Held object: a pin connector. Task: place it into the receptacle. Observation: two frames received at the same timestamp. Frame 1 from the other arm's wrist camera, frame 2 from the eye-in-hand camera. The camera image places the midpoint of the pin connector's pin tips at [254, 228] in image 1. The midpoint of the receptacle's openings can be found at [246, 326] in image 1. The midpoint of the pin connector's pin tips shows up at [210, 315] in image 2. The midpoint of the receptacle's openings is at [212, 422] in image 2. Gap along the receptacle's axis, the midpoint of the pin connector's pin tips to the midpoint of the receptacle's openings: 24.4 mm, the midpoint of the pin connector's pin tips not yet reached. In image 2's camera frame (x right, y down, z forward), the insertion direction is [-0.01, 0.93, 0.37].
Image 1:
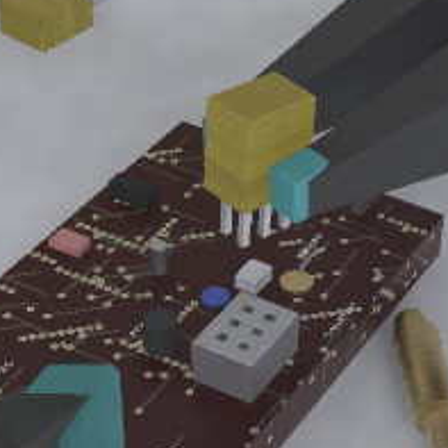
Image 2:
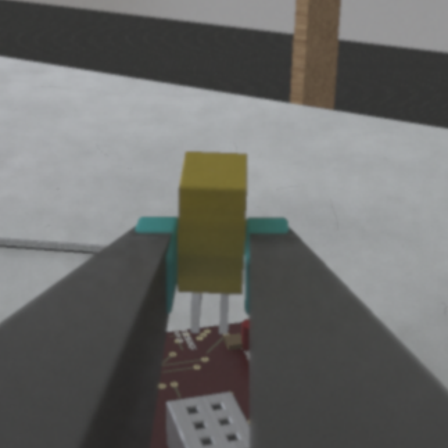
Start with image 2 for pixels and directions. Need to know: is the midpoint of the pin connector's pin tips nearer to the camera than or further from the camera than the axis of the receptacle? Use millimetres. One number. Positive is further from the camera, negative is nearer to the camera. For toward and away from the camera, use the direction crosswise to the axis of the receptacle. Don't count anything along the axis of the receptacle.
-1.2
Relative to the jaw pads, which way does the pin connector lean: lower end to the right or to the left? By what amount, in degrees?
Left, 2°
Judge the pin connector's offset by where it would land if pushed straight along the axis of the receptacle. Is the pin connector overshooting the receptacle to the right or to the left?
left
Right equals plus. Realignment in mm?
0.8 mm
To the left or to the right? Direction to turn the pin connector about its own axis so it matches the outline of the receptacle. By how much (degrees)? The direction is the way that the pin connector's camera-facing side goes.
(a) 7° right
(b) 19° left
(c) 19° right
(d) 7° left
c
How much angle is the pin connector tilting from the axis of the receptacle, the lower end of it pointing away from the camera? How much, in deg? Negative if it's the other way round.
3
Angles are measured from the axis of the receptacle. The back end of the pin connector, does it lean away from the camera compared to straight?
No
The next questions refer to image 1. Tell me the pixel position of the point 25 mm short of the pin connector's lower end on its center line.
[260, 115]
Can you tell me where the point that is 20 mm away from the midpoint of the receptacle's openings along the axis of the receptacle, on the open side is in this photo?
[247, 247]
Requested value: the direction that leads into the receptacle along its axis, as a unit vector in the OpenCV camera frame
[-0.08, 0.75, 0.65]
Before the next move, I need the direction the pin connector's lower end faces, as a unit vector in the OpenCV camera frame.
[-0.10, 0.78, 0.62]
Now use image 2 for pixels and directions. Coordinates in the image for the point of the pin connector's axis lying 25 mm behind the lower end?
[214, 191]
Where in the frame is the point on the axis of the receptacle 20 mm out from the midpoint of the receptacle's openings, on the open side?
[214, 333]
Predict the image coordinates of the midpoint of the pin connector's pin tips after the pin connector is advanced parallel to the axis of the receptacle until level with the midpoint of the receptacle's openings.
[208, 426]
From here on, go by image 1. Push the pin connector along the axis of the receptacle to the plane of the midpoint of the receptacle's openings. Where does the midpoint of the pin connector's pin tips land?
[253, 325]
